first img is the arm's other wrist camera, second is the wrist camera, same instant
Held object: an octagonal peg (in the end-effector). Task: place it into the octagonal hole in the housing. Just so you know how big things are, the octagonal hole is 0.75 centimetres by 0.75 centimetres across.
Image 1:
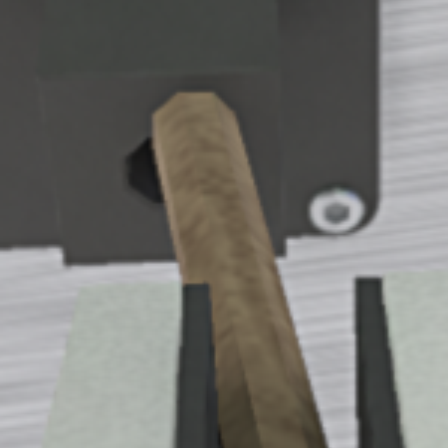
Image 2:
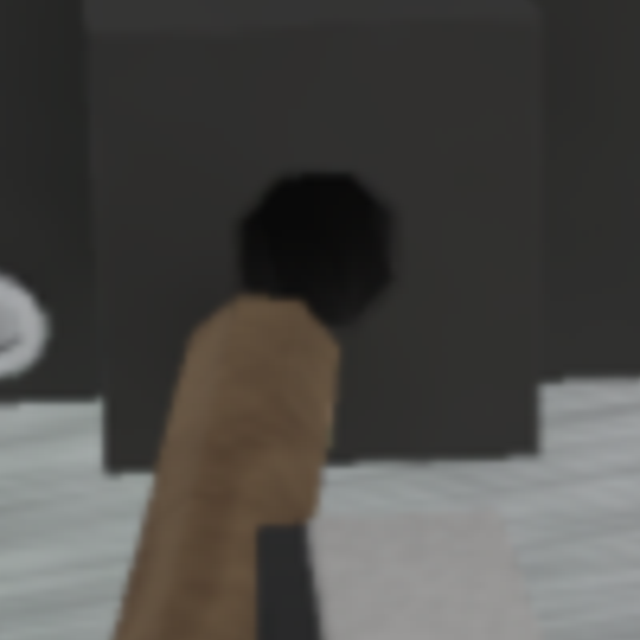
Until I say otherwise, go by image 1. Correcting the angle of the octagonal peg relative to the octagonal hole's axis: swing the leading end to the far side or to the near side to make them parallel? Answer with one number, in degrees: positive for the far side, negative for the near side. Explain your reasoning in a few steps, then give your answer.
Leading end at (193, 127)
30 mm back along its center line: (236, 305)
If it were straight, that would be at (190, 344)
The difference has a component of 37.0 px to the near side
At about 9.72 px/mm, that's 37.0 / 9.72 = 3.8 mm
Its tail end leans asin(3.8 / 30) = 7° that way, so its leading end points to the far side
Answer: -7
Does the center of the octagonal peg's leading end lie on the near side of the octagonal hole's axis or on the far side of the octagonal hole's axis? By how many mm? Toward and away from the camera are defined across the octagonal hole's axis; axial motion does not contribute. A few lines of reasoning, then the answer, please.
Image 1: leading end at (193, 127), octagonal hole at (167, 172)
Image 2: leading end at (263, 367), octagonal hole at (318, 252)
Let g be the gap along the axis, d the offset away from image 1's camera, and s the offset to the right in image 1
s ≈ 2.3 mm
In image 1 it looks -4.2 mm out along the axis: 0.58 g + 0.81 d - 0.01 s = -4.2
In image 2 it looks 4.5 mm out along the axis: 0.22 g - 0.91 d - 0.35 s = 4.5
Solving: g = 0.7 mm, d = -5.7 mm
Answer: 5.7 mm to the near side
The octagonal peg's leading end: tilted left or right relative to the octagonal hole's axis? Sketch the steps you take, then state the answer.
Leading end at (193, 127)
30 mm back along its center line: (236, 305)
If it were straight, that would be at (190, 344)
The difference has a component of 44.5 px right
At about 12.75 px/mm, that's 44.5 / 12.75 = 3.5 mm
Its tail end leans asin(3.5 / 30) = 7° that way, so its leading end points left
Answer: left
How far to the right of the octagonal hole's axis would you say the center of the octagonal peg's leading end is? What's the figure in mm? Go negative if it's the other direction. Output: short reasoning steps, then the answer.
Leading end at (193, 127), octagonal hole at (167, 172)
Gap along the axis ≈ 0.8 mm
Pushed straight in, it lands at (193, 122)
Its miss has a component of 25.5 px right
Scale that way ≈ 10.88 px/mm
Offset = 25.5 / 10.88 = 2.3 mm
Answer: +2.3
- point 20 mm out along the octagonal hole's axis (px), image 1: (162, 311)
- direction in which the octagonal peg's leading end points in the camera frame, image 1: [-0.16, -0.60, 0.78]
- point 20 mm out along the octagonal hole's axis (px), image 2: (348, 351)
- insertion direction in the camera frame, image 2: [-0.02, -0.37, 0.93]
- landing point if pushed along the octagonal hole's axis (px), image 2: (262, 364)
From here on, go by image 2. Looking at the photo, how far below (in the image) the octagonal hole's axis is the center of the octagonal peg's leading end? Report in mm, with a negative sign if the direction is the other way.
+5.5
